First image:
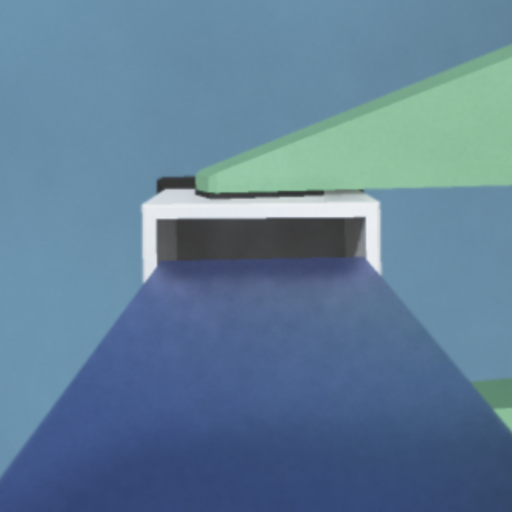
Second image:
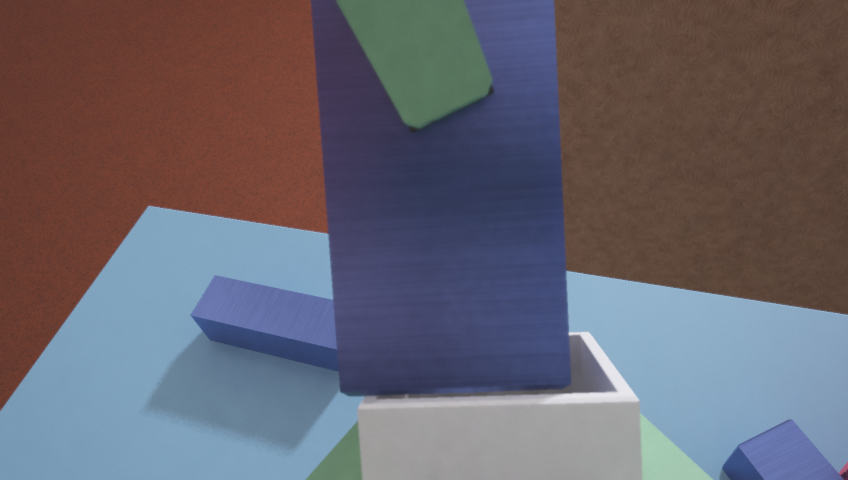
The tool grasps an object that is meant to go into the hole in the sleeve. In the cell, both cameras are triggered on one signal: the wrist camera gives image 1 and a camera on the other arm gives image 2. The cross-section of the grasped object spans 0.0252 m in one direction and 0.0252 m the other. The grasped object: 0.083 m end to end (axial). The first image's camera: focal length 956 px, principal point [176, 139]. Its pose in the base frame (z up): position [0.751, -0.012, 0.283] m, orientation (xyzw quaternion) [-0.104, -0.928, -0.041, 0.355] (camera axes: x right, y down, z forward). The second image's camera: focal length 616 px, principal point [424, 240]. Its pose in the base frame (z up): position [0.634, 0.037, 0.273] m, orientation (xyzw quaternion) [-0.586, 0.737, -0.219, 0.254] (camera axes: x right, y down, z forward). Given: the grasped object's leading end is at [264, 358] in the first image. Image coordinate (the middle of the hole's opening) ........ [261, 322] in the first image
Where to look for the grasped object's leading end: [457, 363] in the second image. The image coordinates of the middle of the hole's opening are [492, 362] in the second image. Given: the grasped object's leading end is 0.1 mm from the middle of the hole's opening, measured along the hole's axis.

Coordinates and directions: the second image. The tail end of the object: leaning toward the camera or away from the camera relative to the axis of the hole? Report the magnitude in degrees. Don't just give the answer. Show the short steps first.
If it were straight, the object would be seen about 74° from end-on
It's seen about 74° from end-on
Its tail end leans 74 - 74 = 0°
Answer: 0°
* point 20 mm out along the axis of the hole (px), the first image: [262, 360]
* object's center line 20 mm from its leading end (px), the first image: [266, 405]
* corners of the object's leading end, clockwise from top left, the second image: [380, 344], [539, 337], [562, 389], [349, 396]
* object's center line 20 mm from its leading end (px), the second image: [448, 208]
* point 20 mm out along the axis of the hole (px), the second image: [484, 207]
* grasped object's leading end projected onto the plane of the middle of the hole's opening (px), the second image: [457, 364]
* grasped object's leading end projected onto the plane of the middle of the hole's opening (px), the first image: [264, 358]

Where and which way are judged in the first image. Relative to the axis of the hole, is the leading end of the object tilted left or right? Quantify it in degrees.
0°
